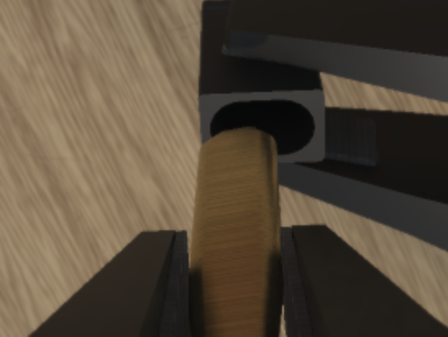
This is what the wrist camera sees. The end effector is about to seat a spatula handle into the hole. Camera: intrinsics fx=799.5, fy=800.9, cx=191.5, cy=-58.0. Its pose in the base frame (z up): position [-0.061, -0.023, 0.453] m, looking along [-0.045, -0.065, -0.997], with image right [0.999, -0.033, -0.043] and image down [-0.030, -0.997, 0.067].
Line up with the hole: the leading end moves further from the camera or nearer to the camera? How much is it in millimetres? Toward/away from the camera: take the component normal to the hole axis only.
further, 7.0 mm
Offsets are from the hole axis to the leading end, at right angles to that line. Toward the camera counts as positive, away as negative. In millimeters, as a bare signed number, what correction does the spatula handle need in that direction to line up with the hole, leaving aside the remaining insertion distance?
-7.0
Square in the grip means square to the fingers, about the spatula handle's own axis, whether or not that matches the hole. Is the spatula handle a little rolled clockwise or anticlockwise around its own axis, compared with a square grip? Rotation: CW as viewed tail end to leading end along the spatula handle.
anticlockwise
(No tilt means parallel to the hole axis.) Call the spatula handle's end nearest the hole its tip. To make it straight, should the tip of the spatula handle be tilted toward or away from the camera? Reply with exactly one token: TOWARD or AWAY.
TOWARD
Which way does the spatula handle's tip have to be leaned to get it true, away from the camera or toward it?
Toward
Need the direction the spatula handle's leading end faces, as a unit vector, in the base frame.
[0.03, 0.30, -0.95]
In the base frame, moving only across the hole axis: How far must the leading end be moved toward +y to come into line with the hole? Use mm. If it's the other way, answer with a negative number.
-6.4
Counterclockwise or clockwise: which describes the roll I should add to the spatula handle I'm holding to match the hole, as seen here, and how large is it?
Clockwise, 11°.
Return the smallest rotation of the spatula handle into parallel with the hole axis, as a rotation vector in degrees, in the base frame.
[2, 2, 1]
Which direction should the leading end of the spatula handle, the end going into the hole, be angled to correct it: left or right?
left
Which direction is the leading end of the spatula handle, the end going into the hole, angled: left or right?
right
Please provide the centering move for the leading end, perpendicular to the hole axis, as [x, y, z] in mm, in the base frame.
[5.2, -6.4, -2.3]
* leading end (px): (237, 138)
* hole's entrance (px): (262, 128)
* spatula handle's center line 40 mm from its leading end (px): (235, 302)
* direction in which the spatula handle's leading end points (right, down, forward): [0.06, -0.37, 0.93]
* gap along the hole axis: 11.9 mm
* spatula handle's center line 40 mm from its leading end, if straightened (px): (244, 310)
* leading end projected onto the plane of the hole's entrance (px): (236, 101)
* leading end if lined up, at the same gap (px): (265, 166)
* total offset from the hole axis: 8.6 mm
